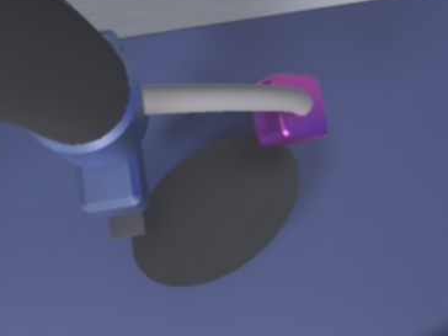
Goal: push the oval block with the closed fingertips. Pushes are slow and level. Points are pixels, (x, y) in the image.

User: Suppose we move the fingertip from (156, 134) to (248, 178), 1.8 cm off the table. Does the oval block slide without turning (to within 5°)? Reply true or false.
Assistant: false

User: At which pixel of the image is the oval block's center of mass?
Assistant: (216, 210)

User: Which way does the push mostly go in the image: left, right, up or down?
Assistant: right
